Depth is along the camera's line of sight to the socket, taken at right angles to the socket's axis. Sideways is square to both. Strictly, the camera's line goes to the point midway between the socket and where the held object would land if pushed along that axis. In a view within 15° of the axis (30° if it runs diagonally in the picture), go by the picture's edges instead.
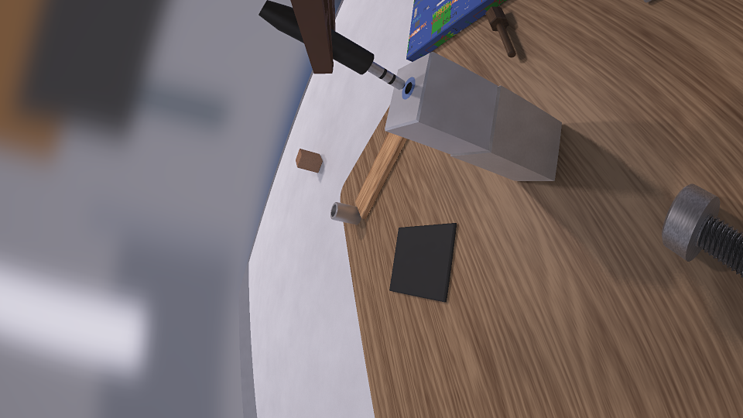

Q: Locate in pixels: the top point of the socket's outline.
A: (411, 82)
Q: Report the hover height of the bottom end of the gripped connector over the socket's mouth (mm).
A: 1.5
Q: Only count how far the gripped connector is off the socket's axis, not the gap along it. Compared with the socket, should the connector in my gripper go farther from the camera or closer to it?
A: It should go closer to the camera.
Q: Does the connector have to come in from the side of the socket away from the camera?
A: Yes
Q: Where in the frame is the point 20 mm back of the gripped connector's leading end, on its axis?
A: (350, 54)
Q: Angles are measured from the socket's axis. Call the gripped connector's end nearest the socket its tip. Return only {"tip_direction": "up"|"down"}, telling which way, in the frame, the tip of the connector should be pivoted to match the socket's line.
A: {"tip_direction": "up"}
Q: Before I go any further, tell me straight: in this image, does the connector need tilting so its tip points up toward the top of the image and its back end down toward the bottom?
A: Yes
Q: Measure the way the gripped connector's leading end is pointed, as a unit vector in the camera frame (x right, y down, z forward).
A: [0.80, 0.33, 0.50]
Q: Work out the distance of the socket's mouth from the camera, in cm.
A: 11.8 cm
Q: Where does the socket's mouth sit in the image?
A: (408, 88)
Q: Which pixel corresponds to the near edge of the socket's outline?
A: (411, 89)
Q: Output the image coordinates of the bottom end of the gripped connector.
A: (402, 86)
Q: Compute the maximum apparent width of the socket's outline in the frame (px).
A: 13
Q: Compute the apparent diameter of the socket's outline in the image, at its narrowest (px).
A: 6
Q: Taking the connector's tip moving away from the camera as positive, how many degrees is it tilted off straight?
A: 2°
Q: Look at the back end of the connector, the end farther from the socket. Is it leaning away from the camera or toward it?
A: Toward it
